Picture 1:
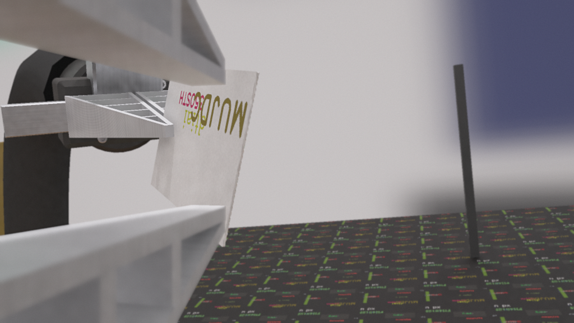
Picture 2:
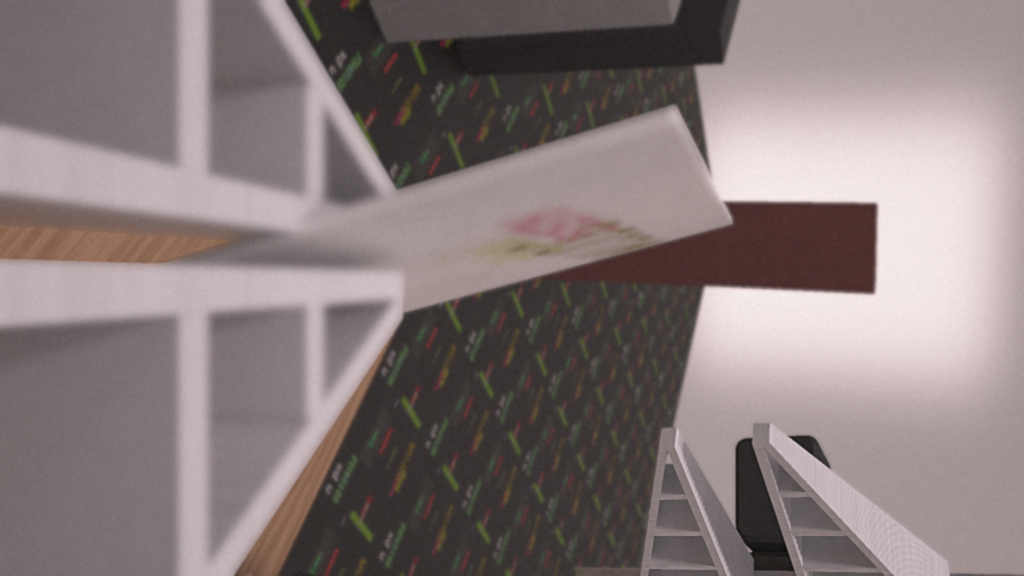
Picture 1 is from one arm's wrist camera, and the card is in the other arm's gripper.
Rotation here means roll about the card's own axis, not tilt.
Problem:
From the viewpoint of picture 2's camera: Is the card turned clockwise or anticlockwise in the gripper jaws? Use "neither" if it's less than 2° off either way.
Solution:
Anticlockwise
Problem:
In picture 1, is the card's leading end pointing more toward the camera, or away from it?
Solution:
Toward
